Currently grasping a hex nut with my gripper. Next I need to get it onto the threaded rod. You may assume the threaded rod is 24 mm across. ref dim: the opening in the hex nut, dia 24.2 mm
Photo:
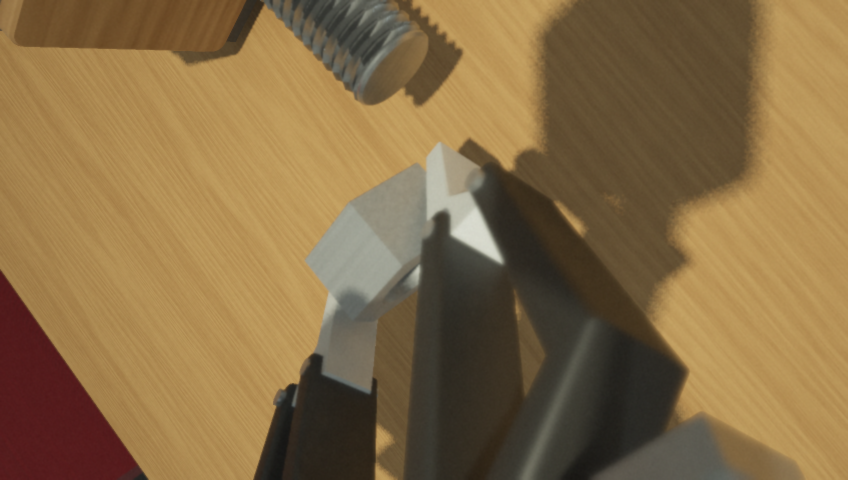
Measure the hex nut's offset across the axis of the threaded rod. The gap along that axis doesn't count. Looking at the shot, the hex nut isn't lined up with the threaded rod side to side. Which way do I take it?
Right

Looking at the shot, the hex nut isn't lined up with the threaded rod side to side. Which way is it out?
Left

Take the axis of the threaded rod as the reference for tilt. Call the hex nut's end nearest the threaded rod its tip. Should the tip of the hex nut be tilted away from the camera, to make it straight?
No

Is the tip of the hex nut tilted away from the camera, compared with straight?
Yes

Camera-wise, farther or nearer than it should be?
Farther

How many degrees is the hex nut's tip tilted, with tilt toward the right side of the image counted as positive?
2°
